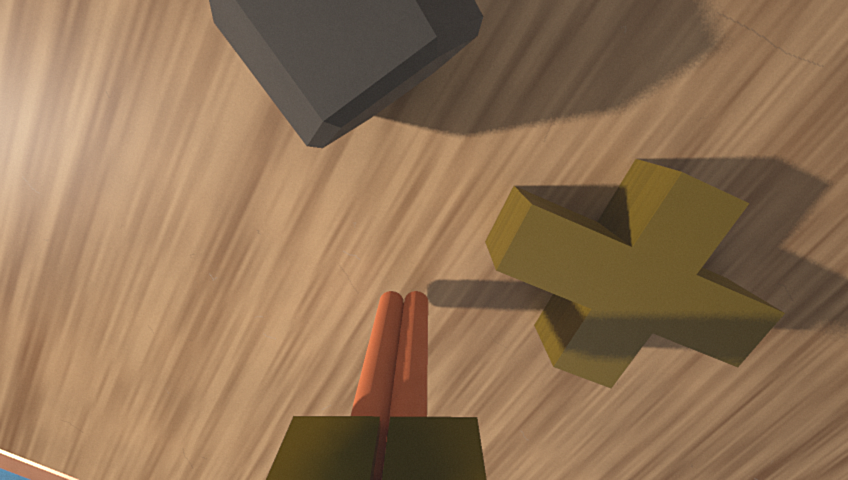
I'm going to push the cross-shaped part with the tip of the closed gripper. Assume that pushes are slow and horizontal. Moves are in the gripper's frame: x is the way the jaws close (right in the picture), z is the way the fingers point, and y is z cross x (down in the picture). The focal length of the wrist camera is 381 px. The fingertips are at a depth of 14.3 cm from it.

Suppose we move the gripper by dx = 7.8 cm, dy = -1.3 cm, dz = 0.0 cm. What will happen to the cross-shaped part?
It slides along with almost no turn.
